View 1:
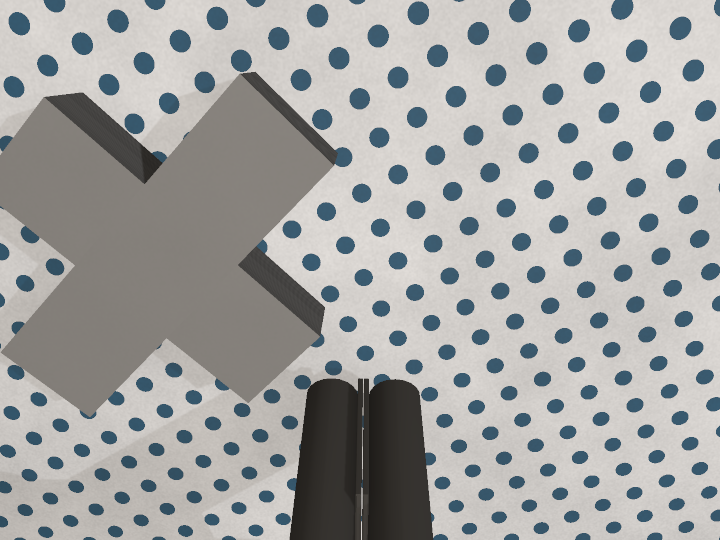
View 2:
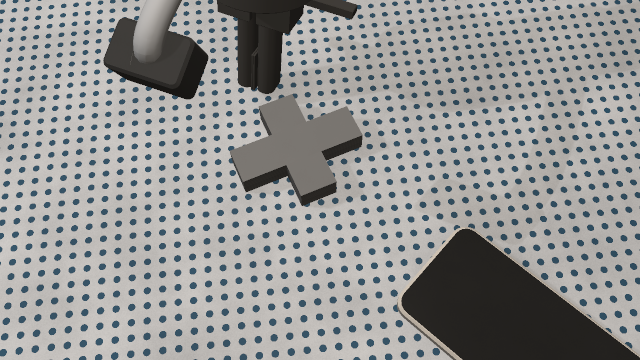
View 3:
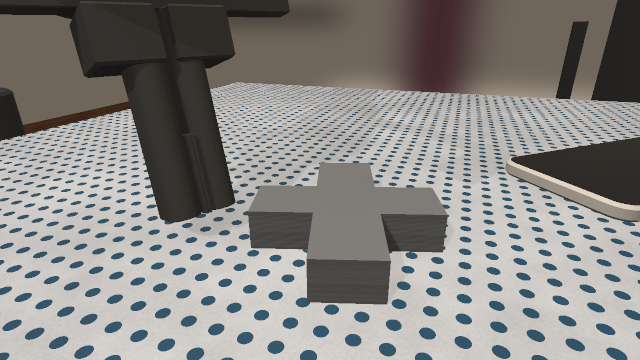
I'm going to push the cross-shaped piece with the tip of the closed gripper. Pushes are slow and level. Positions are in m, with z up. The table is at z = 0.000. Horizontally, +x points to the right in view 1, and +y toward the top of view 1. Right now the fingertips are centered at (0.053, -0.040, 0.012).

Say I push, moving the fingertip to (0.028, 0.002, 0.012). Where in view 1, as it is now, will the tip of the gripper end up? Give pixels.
(253, 248)

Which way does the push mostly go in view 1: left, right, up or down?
up

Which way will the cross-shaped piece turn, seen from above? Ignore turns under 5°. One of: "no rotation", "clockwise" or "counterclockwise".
counterclockwise
